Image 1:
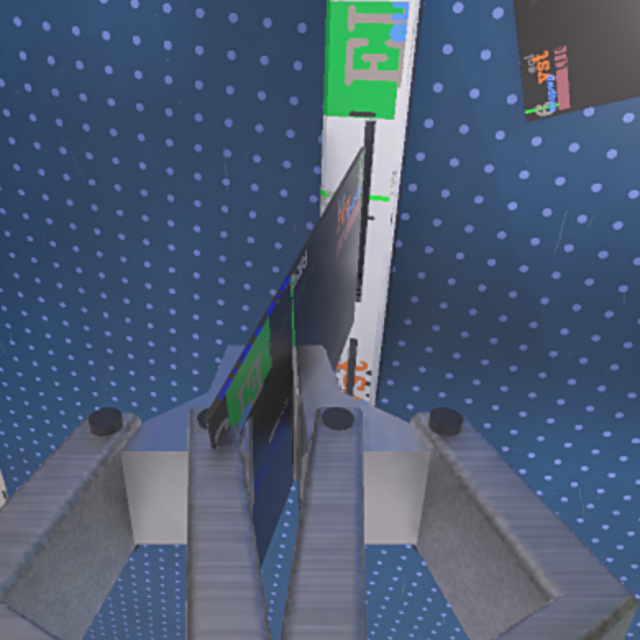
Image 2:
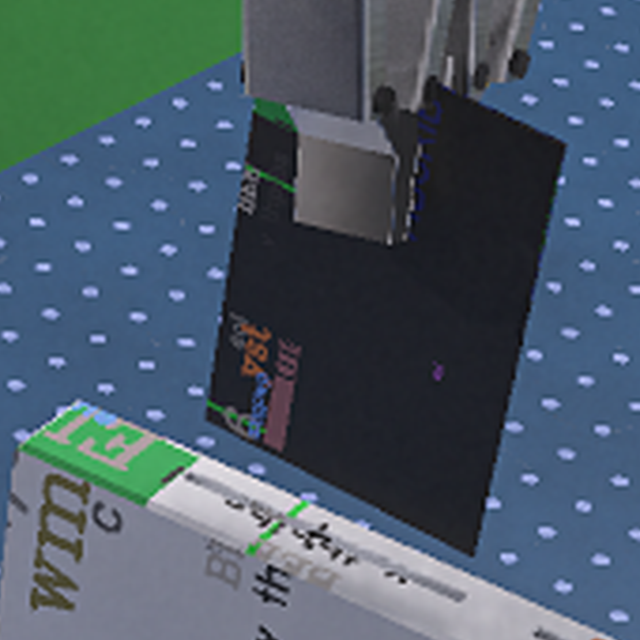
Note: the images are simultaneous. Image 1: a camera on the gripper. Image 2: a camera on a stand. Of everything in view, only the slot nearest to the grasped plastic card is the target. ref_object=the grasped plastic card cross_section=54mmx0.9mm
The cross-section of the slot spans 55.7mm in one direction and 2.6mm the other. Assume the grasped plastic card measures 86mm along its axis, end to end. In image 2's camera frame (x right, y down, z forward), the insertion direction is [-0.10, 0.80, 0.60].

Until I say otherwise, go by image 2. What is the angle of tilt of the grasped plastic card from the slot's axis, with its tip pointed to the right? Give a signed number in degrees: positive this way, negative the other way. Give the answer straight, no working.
-1.1
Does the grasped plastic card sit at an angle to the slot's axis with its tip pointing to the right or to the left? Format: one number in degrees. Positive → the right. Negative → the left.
-1.1
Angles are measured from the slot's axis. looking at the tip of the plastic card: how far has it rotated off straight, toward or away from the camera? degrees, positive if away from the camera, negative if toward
+7.0°
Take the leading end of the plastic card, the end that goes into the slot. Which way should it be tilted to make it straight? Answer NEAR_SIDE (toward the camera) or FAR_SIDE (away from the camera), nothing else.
NEAR_SIDE
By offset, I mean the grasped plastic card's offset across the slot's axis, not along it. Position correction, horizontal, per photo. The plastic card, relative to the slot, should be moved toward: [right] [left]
Left
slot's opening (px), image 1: (362, 221)
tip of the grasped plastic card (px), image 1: (357, 243)
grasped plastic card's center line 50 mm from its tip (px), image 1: (300, 372)
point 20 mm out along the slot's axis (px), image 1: (353, 255)
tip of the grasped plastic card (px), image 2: (337, 487)
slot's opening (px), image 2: (322, 534)
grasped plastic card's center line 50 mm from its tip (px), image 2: (381, 256)
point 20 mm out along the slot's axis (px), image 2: (337, 437)
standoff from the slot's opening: 10.5 mm
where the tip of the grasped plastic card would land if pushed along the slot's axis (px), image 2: (329, 537)
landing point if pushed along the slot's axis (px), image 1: (362, 225)
